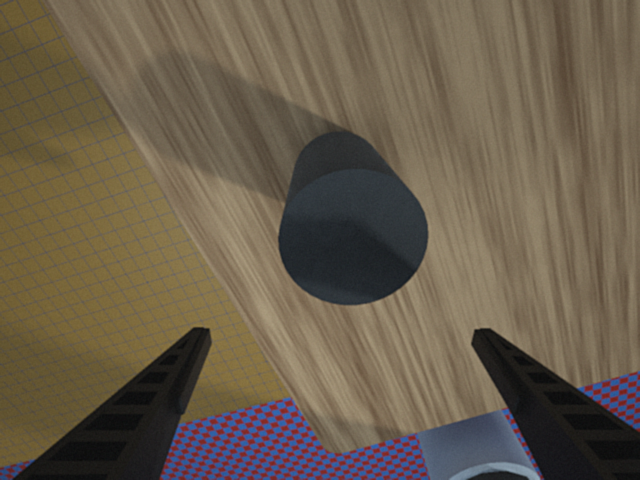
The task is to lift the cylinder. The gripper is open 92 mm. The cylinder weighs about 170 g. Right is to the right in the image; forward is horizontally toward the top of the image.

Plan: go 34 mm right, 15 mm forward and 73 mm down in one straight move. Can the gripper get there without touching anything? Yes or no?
No
